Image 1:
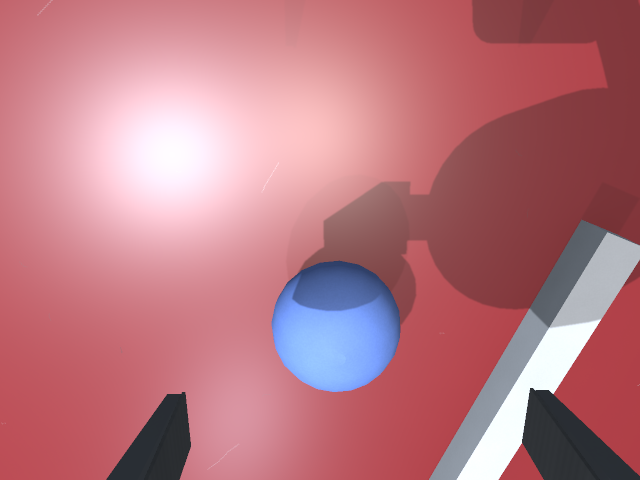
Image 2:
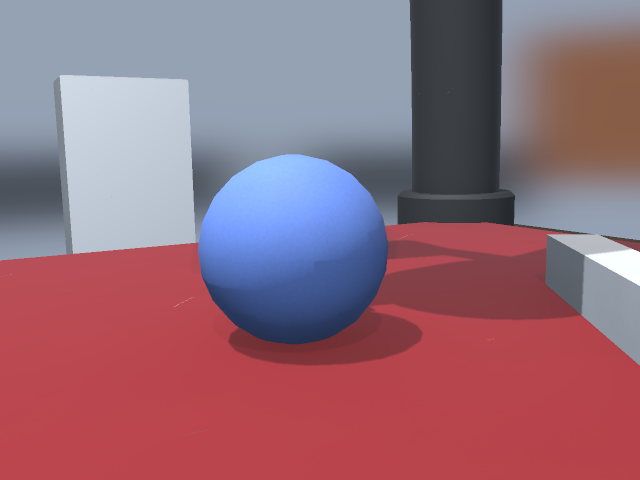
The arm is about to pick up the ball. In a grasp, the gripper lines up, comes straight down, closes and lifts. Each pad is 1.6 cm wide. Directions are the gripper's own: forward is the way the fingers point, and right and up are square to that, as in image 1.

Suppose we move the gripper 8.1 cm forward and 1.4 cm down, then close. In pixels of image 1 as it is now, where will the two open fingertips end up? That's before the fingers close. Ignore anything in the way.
[240, 317] and [439, 315]

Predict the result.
It's held firmly, and lifts cleanly.
